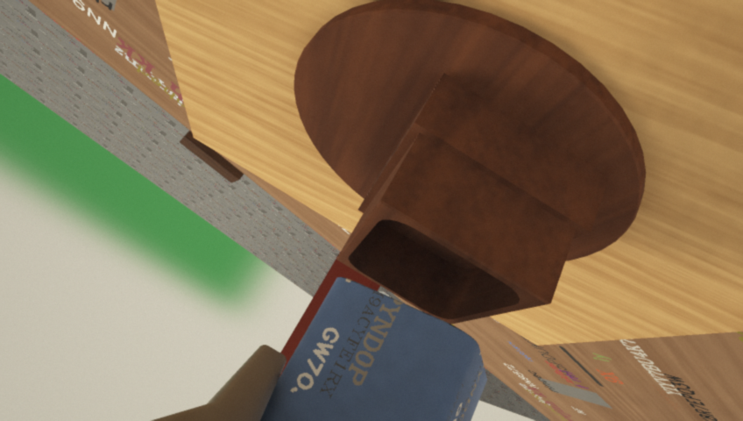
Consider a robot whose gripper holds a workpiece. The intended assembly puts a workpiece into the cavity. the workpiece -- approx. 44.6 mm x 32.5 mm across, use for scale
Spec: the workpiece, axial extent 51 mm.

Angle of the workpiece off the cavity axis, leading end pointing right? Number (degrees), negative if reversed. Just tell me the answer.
0
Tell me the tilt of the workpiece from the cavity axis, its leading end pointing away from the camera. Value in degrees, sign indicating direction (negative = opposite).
-3
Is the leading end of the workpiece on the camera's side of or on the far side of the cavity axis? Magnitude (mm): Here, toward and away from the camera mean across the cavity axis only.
Far side, 1.0 mm
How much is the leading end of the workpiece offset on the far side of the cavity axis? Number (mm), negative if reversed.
1.0
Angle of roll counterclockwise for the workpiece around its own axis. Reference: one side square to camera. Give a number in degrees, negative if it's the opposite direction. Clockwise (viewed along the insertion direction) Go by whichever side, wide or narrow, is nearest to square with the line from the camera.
16
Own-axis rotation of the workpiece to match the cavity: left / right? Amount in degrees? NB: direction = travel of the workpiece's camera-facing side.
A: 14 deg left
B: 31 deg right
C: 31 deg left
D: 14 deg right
B
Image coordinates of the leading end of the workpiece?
(417, 332)
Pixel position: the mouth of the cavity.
(420, 277)
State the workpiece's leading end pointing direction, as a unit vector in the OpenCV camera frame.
[0.47, -0.81, 0.35]
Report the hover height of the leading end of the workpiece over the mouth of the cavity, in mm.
12.1 mm
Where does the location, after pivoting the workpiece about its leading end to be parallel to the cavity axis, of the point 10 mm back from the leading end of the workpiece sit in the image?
(398, 372)
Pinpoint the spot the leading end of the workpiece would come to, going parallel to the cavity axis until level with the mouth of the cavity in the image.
(438, 287)
